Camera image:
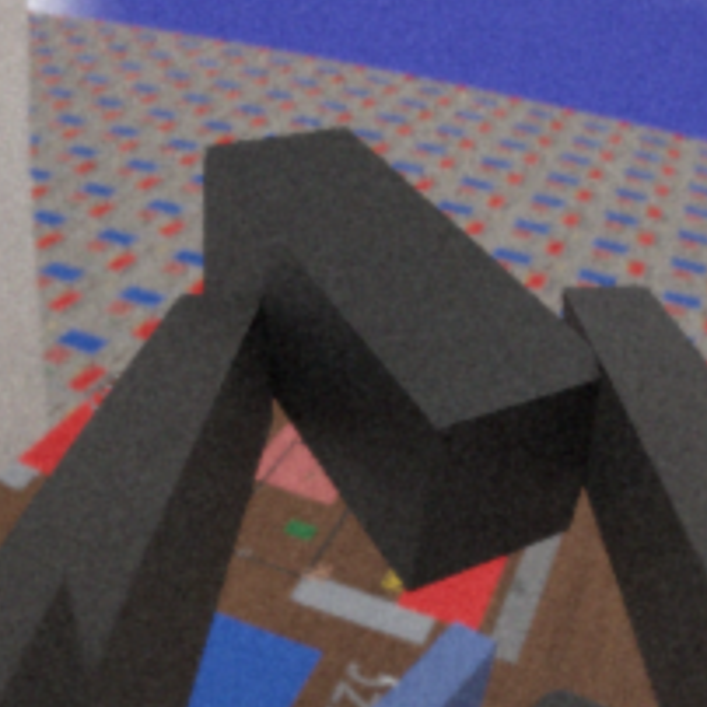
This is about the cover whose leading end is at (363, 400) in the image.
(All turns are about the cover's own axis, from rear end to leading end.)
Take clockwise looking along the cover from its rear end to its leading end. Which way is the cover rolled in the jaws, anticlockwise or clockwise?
Anticlockwise
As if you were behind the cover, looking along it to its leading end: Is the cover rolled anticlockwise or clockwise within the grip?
Anticlockwise
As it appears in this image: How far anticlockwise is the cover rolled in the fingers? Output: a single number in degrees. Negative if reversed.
30
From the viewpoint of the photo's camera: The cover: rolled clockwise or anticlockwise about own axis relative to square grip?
Anticlockwise
